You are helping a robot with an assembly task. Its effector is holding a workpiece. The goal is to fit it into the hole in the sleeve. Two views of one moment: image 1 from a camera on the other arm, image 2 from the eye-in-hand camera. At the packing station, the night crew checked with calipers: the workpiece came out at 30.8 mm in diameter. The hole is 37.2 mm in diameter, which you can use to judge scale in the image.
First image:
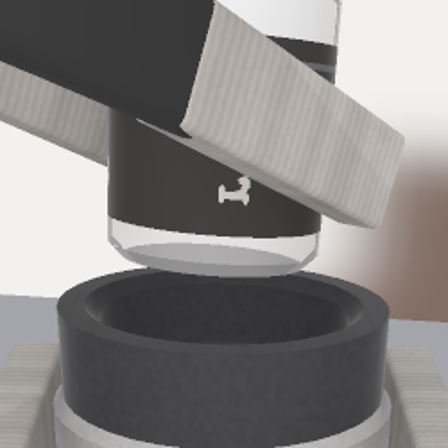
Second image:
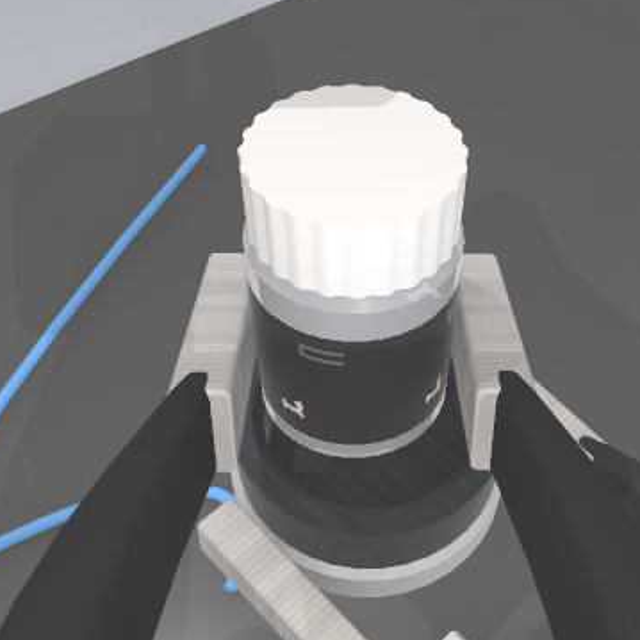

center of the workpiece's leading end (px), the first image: (213, 258)
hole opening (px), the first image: (225, 301)
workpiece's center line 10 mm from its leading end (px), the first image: (216, 188)
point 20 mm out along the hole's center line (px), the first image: (226, 161)
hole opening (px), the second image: (370, 407)
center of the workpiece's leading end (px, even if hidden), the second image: (354, 388)
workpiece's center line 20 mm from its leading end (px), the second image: (354, 307)
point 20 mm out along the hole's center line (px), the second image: (371, 339)
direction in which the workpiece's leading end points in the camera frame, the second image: [-0.04, 0.63, 0.77]
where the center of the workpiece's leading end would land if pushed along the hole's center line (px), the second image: (354, 406)
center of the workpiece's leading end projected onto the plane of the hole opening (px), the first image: (212, 297)
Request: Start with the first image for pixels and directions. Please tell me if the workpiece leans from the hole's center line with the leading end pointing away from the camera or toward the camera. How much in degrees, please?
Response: 3 degrees toward
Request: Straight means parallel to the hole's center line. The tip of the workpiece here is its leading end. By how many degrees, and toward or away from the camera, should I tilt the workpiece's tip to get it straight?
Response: 3 degrees, away from the camera.
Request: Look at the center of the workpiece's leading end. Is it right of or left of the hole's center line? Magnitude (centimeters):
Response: 0.18 cm left
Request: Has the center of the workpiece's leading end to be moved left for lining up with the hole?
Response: no
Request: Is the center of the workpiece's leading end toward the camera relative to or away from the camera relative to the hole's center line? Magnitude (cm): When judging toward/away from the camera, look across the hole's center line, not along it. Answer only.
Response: 0.21 cm away
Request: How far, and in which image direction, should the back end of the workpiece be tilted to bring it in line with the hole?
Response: 3° to the left
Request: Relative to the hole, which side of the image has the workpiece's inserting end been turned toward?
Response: Left
